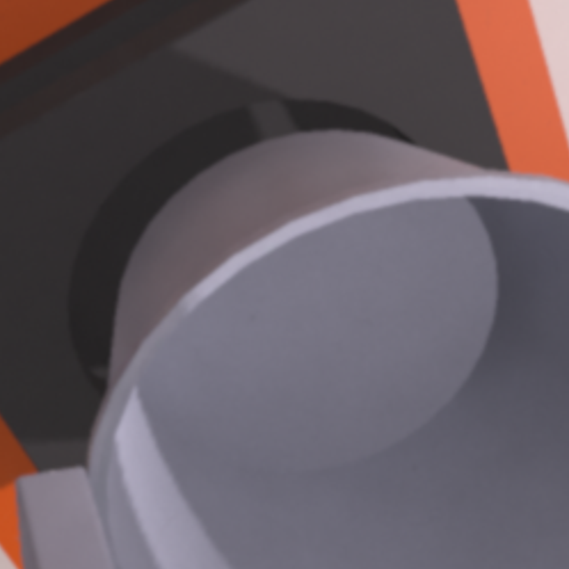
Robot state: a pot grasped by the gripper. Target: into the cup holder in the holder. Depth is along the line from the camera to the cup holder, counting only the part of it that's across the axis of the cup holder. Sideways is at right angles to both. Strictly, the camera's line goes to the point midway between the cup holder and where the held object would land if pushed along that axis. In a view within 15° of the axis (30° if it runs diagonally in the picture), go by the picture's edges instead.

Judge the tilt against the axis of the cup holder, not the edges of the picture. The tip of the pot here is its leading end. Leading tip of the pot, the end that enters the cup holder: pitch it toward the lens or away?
Toward the lens
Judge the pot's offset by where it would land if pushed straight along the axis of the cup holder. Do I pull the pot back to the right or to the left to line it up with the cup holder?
left
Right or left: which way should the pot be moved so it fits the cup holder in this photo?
left
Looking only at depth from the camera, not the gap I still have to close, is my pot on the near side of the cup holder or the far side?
It's on the far side.
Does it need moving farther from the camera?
No.
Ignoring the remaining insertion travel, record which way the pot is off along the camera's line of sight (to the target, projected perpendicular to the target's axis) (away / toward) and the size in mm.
Away, 3.1 mm
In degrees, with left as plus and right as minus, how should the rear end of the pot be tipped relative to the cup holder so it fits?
-2.9°
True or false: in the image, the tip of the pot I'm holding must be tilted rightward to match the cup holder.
False
